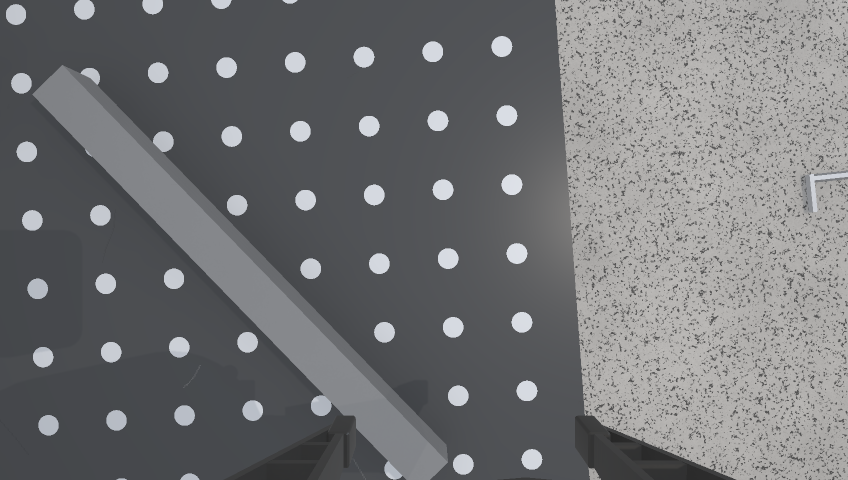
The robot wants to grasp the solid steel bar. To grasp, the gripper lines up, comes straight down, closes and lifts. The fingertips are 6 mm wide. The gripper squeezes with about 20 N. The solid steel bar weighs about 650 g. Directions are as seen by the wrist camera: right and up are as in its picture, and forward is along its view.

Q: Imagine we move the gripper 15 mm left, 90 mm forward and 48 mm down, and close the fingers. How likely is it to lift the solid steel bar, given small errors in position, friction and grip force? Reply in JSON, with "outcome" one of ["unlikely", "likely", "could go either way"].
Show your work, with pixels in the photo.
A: Open fingertips: (346, 475) and (485, 475)
Their height above the table: 15 mm
Way in: clear.
The fingers overlap it by 5 mm from their tips.
They meet a corner or a slope.
That's too steep for friction to hold.
Answer: {"outcome": "unlikely"}

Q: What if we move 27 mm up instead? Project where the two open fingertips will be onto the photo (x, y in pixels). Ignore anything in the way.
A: (356, 333) and (574, 333)
